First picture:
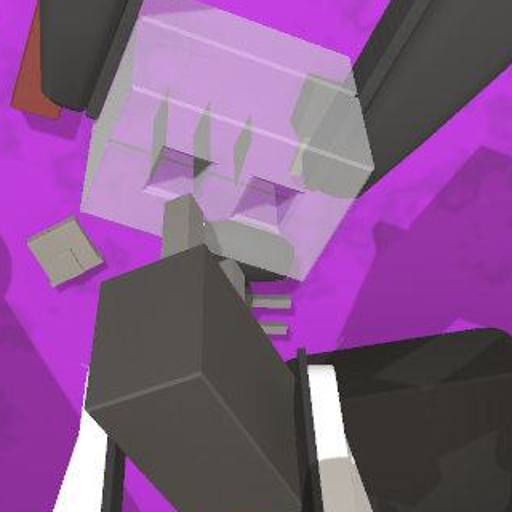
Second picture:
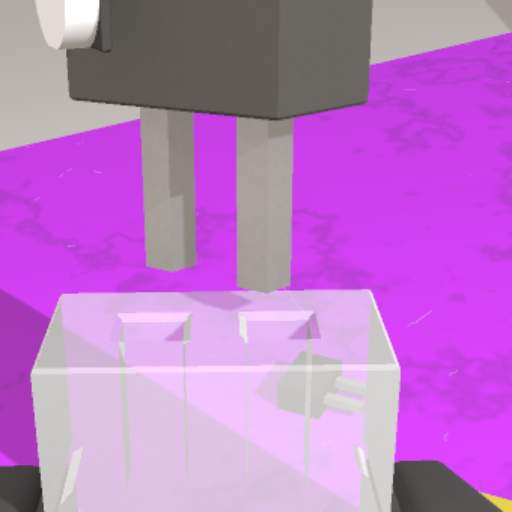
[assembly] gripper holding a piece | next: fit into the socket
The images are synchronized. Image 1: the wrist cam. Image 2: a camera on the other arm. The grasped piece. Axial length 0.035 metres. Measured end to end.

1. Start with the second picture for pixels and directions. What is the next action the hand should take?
Tilt the piece's rear end 2.9° to the near side, pivoting on its tip. Twist it 40.8° counterclockwise, as seen from its rear end. Shift the piece 5.8 mm to the near side. Then push it straight in.

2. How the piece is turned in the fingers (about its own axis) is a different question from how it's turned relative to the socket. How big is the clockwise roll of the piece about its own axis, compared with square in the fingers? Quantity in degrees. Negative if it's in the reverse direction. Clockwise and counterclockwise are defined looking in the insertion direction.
-26.4
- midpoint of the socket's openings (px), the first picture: (223, 192)
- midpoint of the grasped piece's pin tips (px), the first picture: (205, 240)
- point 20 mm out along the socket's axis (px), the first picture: (226, 296)
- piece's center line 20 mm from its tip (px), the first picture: (203, 355)
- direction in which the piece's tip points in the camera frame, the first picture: [0.05, -0.69, 0.72]
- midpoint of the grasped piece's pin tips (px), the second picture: (216, 275)
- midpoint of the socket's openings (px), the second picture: (215, 325)
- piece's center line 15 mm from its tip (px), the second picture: (214, 116)
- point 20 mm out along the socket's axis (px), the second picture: (212, 107)
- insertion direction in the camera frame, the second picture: [0.02, 0.89, 0.46]
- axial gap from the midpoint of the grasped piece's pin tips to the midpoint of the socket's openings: 3.0 mm
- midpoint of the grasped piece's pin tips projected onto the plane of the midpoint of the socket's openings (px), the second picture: (216, 304)
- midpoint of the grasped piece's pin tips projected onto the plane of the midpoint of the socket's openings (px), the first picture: (205, 225)
